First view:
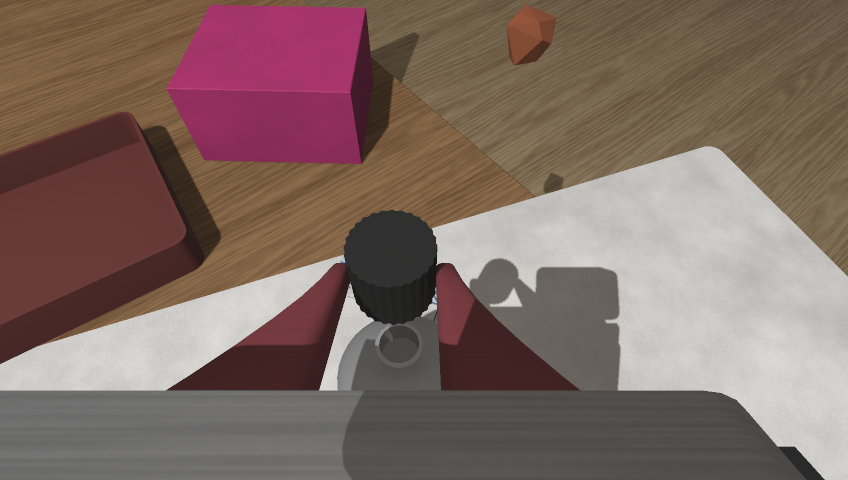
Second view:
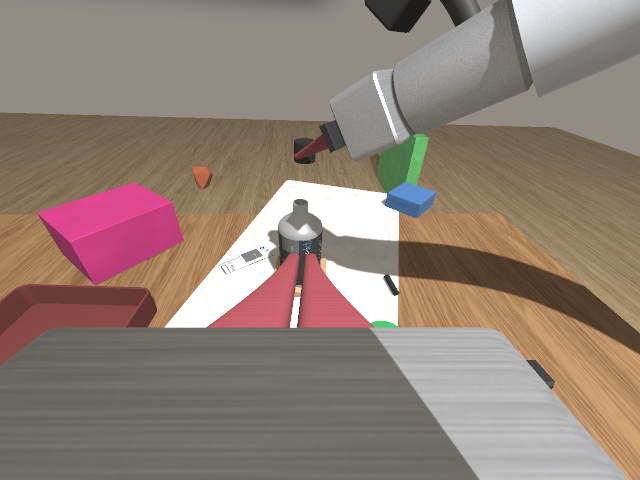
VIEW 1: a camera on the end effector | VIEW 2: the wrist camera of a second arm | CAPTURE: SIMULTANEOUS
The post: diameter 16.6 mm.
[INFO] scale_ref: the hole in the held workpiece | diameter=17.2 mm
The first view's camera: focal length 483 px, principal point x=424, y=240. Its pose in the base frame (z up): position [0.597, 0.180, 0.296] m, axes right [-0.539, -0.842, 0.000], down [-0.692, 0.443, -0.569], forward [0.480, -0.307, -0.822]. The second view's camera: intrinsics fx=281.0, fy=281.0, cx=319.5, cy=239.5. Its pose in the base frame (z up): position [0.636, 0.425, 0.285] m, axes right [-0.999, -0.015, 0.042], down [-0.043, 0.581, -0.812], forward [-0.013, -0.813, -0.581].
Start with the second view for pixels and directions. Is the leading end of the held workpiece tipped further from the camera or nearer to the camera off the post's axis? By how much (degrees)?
0 degrees
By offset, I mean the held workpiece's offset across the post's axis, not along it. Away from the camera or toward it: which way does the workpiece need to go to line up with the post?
away
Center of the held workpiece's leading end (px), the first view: x=394, y=287
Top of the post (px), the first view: x=399, y=343
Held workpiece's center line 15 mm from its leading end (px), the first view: x=391, y=255
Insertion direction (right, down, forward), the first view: [0.00, 0.57, 0.82]
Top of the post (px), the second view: x=300, y=202
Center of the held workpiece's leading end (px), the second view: x=304, y=160
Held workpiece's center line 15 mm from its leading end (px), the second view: x=304, y=144
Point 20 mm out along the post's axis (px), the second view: x=300, y=185
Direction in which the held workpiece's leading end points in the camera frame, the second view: [-0.04, 0.81, 0.58]
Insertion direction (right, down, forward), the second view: [-0.04, 0.81, 0.58]
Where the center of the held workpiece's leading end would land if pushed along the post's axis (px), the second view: x=304, y=203
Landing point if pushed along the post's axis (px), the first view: x=401, y=356
